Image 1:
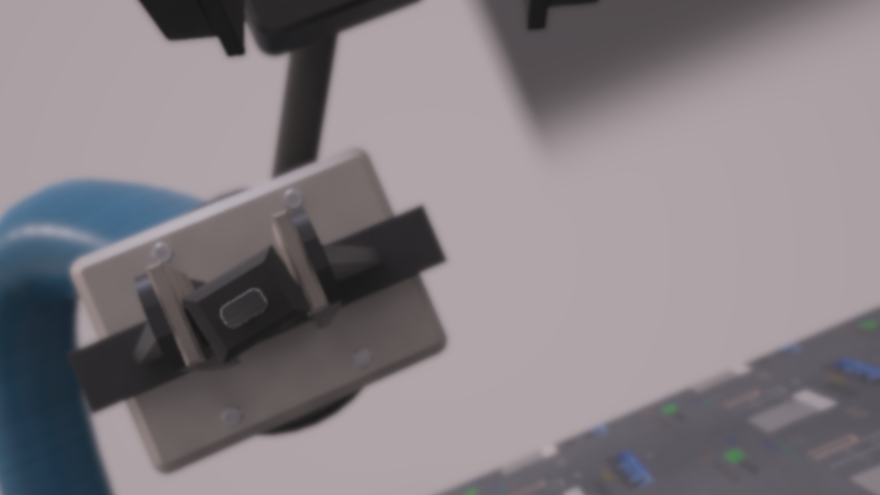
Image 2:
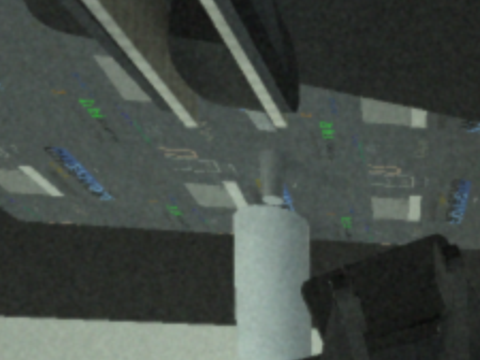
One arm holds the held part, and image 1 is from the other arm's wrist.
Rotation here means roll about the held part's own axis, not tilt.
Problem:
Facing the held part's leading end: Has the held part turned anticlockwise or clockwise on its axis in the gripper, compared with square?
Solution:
anticlockwise
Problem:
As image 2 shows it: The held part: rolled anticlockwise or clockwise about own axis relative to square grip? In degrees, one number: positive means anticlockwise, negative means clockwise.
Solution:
-9
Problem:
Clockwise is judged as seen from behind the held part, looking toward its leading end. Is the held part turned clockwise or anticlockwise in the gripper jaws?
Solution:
clockwise
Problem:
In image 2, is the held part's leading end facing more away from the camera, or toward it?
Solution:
away
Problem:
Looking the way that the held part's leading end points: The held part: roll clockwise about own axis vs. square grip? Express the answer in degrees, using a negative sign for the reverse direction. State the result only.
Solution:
9
